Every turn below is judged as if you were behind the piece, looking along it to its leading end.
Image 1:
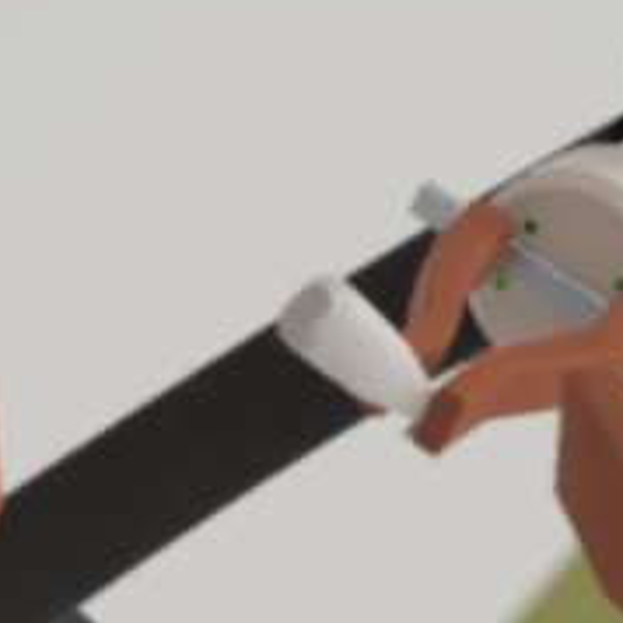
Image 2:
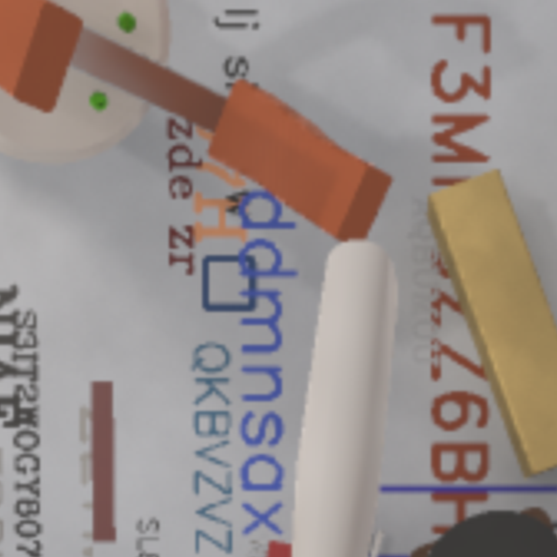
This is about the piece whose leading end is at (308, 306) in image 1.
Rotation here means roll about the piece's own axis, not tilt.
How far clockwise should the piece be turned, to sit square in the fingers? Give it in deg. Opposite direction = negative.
13.5
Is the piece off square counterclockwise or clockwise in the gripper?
Counterclockwise
